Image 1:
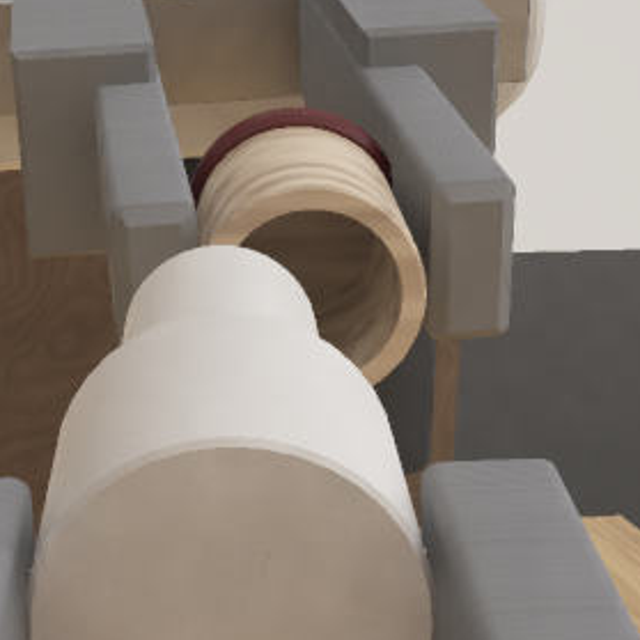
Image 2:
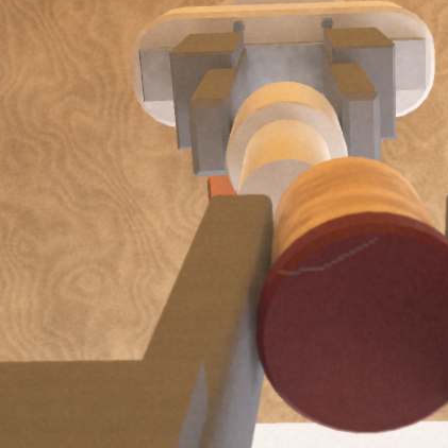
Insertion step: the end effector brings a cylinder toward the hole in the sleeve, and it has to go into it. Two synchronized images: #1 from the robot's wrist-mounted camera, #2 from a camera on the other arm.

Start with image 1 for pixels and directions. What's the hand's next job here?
Move the cylinder 10.2 mm right and 2.3 mm to the far side. Then slide it straight in.
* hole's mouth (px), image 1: (310, 298)
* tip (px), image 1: (220, 337)
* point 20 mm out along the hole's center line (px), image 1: (323, 360)
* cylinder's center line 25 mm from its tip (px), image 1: (223, 432)
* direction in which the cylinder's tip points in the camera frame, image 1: [0.00, -0.35, 0.94]
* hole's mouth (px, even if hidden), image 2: (349, 229)
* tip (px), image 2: (288, 209)
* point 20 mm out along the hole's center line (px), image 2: (340, 192)
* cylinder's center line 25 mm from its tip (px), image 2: (287, 171)
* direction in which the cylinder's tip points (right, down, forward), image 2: [0.08, 0.25, -0.96]
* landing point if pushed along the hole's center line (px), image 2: (288, 240)
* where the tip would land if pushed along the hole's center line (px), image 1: (218, 290)
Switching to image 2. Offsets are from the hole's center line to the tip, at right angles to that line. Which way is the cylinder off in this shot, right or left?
It's off to the left.
